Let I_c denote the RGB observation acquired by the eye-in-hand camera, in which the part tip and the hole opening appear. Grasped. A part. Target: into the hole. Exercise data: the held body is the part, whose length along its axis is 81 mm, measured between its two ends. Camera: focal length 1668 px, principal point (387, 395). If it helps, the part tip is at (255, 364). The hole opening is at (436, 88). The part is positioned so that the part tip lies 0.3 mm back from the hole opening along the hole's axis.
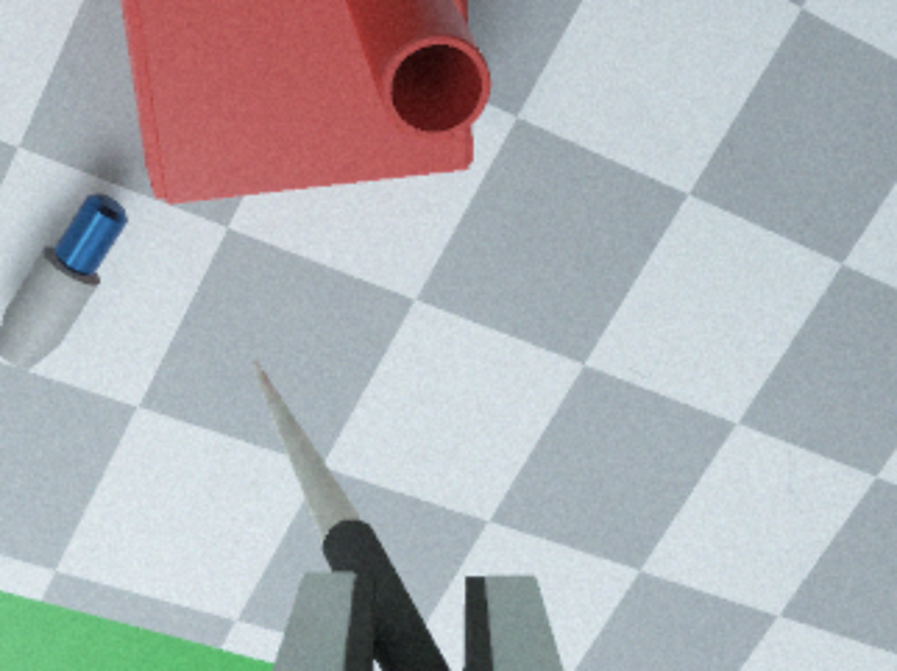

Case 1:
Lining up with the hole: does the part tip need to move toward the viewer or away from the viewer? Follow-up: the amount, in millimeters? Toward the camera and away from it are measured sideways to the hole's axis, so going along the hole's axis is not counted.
33.8 mm toward
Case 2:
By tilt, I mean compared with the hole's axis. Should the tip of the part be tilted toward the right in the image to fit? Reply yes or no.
yes
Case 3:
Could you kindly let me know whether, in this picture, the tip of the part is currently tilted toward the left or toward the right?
The tip is tilted toward the left.
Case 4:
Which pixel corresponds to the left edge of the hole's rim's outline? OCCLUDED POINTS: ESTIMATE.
(391, 100)
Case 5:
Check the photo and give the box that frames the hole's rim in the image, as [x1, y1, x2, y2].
[390, 44, 481, 132]
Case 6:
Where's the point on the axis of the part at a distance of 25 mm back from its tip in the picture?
(302, 453)
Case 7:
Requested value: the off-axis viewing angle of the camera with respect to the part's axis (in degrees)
32
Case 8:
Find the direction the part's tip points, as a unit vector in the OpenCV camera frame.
[-0.31, -0.49, 0.82]
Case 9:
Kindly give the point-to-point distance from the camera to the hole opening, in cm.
22.6 cm
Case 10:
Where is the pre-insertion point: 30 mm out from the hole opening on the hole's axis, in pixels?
(476, 178)
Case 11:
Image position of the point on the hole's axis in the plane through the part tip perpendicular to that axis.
(436, 89)
